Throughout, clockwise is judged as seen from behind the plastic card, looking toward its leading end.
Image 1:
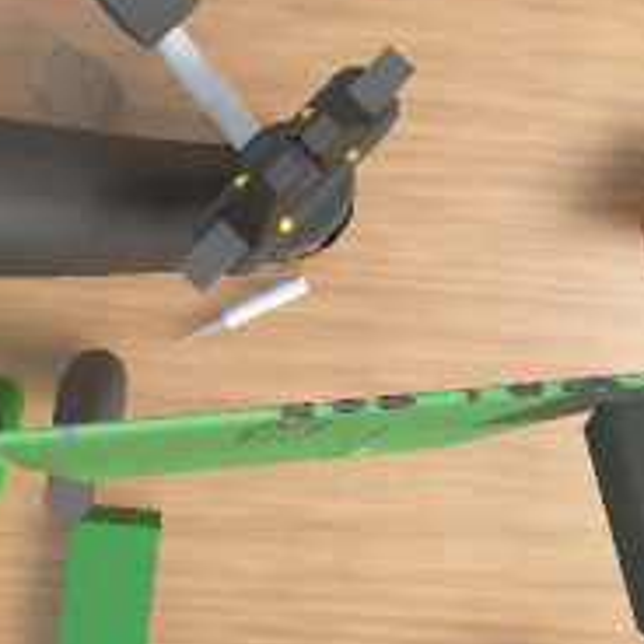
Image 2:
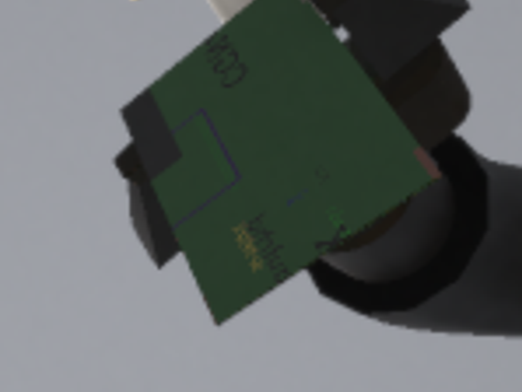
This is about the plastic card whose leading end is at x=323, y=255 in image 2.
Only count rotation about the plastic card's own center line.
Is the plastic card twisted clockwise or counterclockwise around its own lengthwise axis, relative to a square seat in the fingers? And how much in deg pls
counterclockwise, 6°
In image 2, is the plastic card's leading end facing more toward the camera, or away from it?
toward
